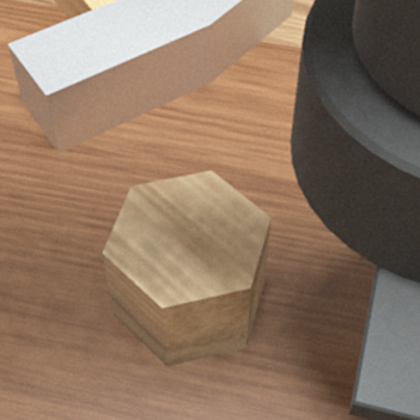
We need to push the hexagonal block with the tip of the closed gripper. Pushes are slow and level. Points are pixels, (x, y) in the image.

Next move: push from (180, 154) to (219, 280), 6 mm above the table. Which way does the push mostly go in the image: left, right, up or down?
down

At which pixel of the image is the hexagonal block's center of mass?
(189, 268)

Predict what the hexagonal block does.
It slides, and turns clockwise by about 35° (seen from above).
